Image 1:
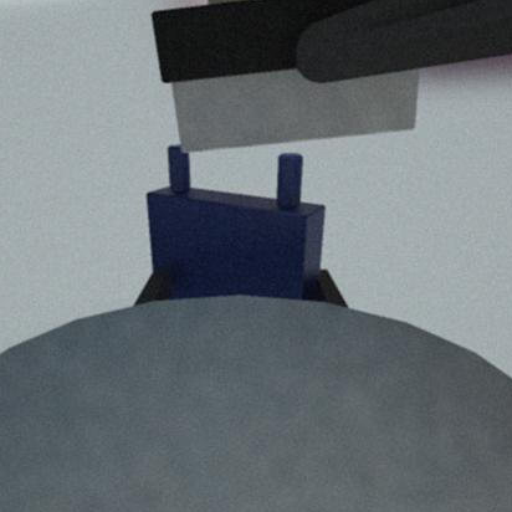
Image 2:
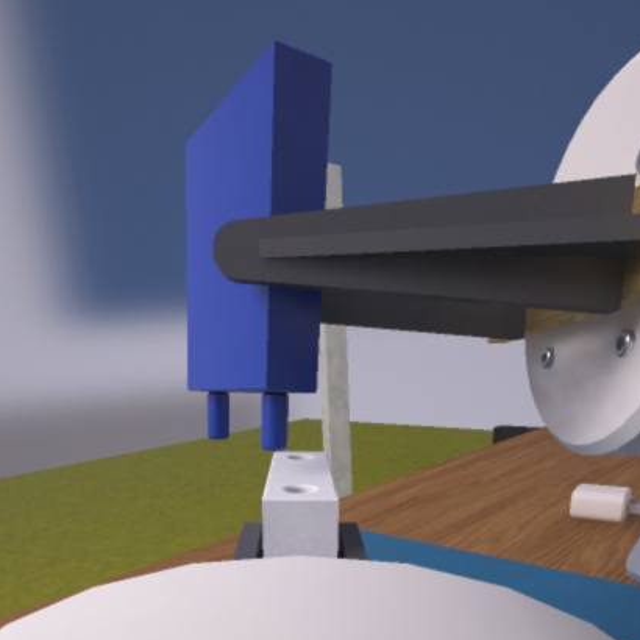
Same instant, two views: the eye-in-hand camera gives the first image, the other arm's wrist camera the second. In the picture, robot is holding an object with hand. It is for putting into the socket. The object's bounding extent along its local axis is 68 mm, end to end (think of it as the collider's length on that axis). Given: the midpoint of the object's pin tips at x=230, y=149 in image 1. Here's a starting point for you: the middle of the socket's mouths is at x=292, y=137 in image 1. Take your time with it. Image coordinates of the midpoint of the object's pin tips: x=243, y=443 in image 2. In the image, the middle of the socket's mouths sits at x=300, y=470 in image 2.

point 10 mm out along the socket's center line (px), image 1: x=294, y=185
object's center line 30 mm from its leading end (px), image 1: x=230, y=266
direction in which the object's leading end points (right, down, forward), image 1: [0.00, -0.91, -0.41]
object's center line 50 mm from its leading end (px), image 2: x=246, y=205
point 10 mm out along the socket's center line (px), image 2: x=300, y=423
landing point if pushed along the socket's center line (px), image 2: x=243, y=458
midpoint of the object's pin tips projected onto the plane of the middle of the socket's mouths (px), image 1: x=229, y=134

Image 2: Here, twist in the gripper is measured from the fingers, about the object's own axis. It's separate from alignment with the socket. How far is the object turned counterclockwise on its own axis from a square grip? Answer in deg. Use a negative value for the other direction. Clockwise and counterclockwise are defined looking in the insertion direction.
29.9

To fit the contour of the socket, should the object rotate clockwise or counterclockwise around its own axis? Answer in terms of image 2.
clockwise

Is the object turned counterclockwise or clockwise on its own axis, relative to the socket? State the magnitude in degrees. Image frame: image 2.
counterclockwise, 29.8°

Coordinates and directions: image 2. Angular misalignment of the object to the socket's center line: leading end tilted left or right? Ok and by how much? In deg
left, 2.6°

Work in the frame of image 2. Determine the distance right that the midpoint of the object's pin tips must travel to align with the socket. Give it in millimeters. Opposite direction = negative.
12.6

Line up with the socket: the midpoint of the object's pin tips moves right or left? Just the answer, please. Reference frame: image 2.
right

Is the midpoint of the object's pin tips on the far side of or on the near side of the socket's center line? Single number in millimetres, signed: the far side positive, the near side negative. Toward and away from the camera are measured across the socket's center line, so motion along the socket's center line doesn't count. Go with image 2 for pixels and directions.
14.3

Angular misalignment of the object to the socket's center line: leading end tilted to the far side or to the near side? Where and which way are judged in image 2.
near side

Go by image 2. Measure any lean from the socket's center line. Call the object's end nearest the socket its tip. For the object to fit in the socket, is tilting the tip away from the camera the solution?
Yes
